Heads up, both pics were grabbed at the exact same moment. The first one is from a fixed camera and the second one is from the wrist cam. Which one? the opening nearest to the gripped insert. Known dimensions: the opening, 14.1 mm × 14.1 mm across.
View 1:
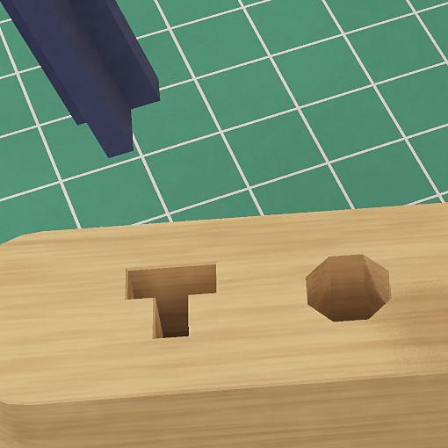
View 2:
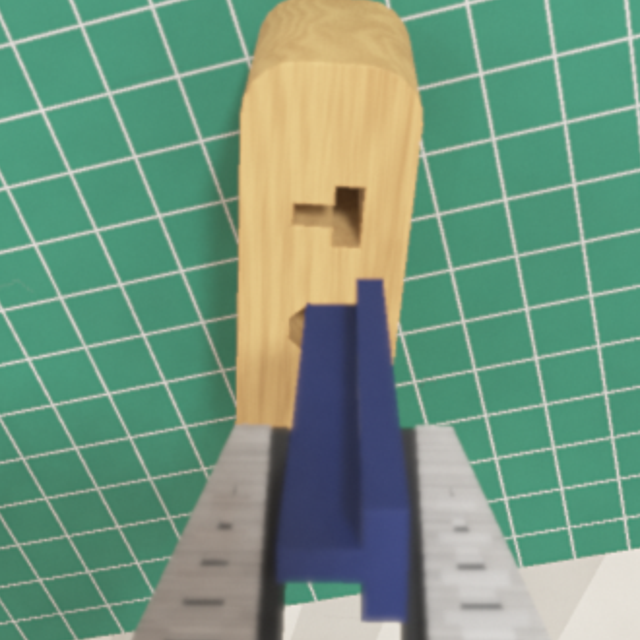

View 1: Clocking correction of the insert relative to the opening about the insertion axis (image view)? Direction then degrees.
CW 4 deg
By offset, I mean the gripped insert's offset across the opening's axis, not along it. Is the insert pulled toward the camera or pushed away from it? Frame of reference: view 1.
pushed
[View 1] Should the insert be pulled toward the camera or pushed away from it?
pulled
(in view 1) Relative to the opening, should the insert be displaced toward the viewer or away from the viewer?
Toward the viewer
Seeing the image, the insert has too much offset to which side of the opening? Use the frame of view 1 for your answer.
The left
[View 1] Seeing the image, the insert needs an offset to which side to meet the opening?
The right
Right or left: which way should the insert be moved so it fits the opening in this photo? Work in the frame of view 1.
right
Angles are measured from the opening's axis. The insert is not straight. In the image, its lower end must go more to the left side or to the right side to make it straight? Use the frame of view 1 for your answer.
left
